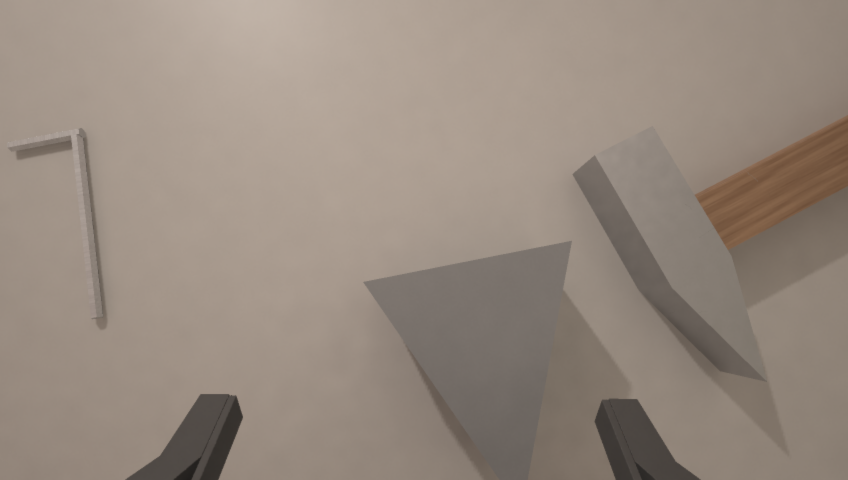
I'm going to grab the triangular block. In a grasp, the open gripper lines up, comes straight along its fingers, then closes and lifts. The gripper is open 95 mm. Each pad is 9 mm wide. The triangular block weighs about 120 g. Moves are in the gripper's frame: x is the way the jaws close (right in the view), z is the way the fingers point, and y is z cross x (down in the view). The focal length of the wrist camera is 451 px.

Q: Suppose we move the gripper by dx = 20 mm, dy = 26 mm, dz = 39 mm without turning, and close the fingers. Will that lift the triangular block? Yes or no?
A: Yes

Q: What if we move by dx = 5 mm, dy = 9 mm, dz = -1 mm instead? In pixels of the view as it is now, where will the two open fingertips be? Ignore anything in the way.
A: (264, 428) and (609, 432)

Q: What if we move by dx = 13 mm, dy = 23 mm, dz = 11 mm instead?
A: (308, 423) and (609, 427)

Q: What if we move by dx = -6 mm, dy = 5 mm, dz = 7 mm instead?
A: (230, 396) and (564, 400)

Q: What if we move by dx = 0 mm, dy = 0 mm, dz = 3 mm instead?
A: (243, 397) and (594, 401)

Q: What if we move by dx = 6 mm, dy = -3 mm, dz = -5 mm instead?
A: (255, 414) and (629, 418)

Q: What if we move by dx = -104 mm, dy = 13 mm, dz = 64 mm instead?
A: (40, 290) and (278, 293)

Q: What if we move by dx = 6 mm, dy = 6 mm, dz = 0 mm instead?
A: (267, 419) and (616, 423)

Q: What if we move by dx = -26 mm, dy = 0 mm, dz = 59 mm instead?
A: (226, 272) and (478, 275)
